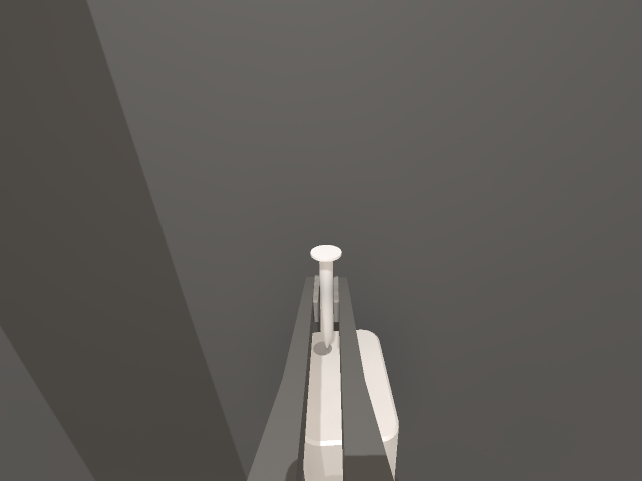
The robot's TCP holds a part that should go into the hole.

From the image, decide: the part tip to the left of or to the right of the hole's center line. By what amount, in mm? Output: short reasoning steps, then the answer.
Tip at (327, 347), hole at (322, 348)
Gap along the axis ≈ 0.2 mm
Pushed straight in, it lands at (327, 347)
Its miss has a component of 4.7 px to the right
Scale that way ≈ 2.28 px/mm
Offset = 4.7 / 2.28 = 2.1 mm
Final answer: 2.1 mm right

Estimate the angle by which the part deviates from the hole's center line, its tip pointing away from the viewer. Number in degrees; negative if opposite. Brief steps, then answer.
If it were straight, the part would be seen about 45° from end-on
It's seen about 48° from end-on
Its tail end leans 48 - 45 = 3° away from the viewer, so its tip points toward the viewer
Final answer: -3

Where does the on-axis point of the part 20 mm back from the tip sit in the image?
(326, 309)

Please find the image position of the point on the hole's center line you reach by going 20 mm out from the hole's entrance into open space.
(320, 312)

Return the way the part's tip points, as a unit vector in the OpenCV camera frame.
[0.02, 0.90, 0.44]

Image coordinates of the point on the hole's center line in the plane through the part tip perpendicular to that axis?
(322, 347)
